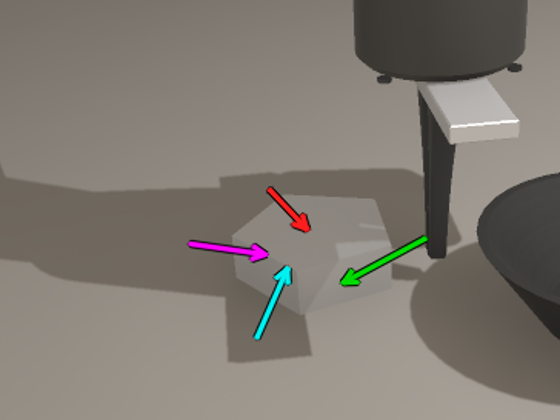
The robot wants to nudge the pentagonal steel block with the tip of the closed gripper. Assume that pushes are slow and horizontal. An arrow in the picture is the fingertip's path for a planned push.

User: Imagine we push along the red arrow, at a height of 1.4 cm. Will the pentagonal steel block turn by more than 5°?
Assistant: No.
